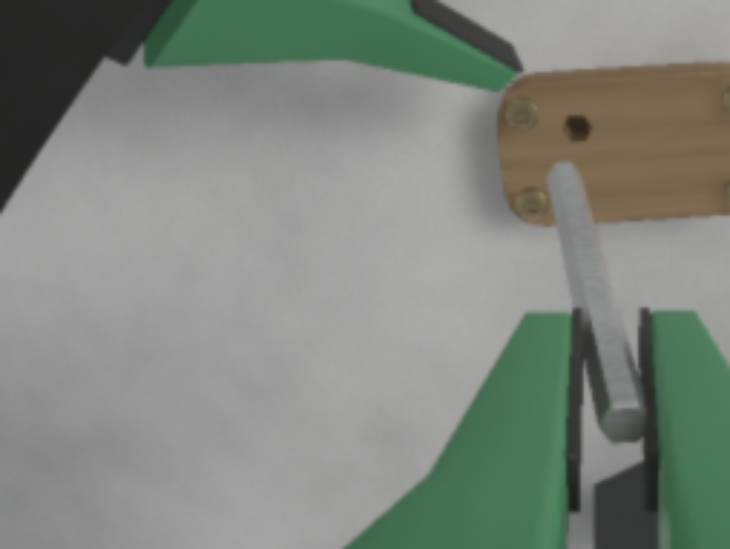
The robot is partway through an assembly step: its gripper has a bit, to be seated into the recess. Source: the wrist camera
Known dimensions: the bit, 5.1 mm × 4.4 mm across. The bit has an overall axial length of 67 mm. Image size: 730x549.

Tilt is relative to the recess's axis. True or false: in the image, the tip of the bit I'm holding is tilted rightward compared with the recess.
False
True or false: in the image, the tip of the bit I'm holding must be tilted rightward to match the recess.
True
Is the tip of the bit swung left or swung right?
It's swung left.
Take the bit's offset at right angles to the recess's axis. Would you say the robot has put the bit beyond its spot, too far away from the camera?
No
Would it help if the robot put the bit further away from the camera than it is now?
Yes
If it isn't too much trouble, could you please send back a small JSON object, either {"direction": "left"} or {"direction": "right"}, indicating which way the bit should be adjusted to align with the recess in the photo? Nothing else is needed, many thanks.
{"direction": "right"}
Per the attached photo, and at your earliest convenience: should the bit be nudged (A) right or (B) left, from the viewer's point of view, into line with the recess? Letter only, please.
A
